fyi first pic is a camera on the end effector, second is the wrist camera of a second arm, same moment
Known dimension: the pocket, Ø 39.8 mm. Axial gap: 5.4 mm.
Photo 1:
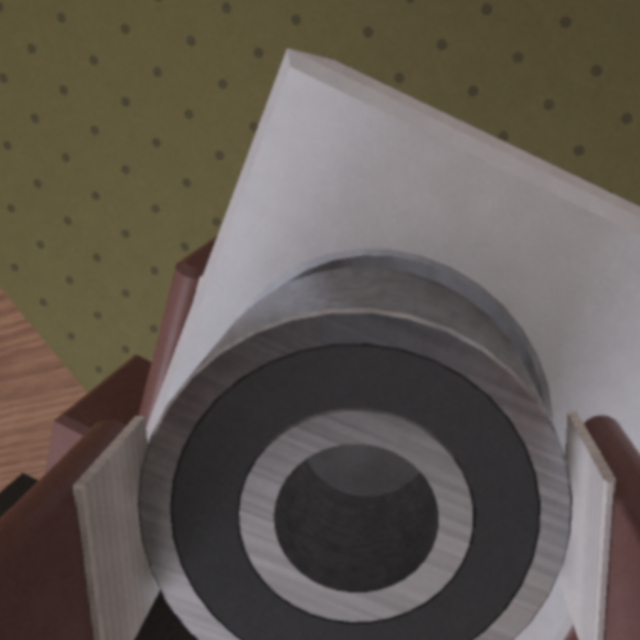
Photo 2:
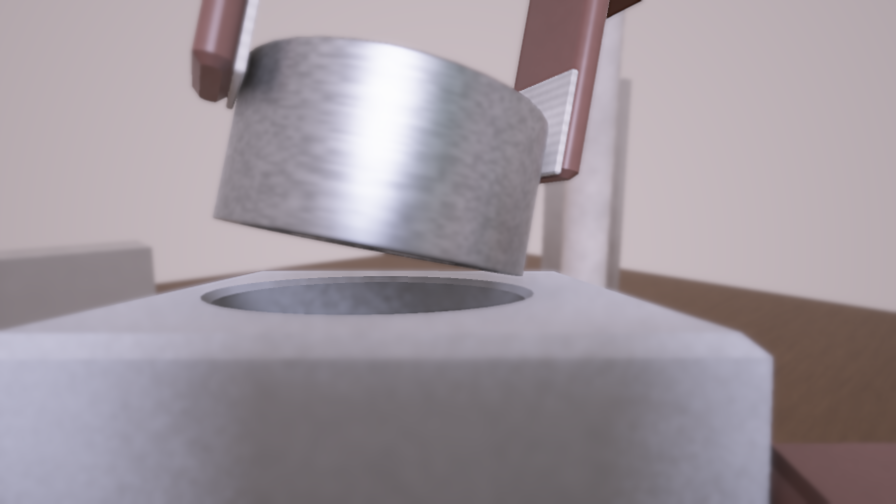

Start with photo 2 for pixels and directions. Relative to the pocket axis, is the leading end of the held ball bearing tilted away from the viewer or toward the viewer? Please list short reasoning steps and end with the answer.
If it were straight, the held ball bearing would be seen about 88° from end-on
It's seen about 91° from end-on
Its rear end leans 91 - 88 = 3° away from the viewer, so its leading end points toward the viewer
=> toward

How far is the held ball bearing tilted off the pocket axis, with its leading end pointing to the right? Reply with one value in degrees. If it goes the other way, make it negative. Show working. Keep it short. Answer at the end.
Leading end at x=373, y=249
10 mm back along its center line: x=387, y=175
If it were straight, that would be at x=373, y=172
The difference has a component of 14.3 px to the right
At about 7.65 px/mm, that's 14.3 / 7.65 = 1.9 mm
Its rear end leans asin(1.9 / 10) = 11° that way, so its leading end points to the left
=> -11
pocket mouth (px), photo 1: x=378, y=419
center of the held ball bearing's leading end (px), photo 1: x=366, y=436
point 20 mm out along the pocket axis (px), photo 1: x=331, y=495
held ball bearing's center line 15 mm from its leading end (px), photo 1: x=359, y=498
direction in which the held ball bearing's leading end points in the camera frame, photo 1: [-0.02, -0.26, 0.97]
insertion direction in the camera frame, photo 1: [0.17, -0.25, 0.95]
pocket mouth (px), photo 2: x=374, y=289
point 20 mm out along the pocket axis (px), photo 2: x=374, y=137
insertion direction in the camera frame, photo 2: [0.00, 1.00, 0.04]
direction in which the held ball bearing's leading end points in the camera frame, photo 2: [-0.18, 0.98, -0.04]
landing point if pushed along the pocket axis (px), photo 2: x=373, y=289
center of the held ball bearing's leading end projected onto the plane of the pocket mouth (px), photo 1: x=377, y=419

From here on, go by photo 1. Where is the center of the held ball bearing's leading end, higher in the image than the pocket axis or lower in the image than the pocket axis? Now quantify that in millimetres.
0.0 mm
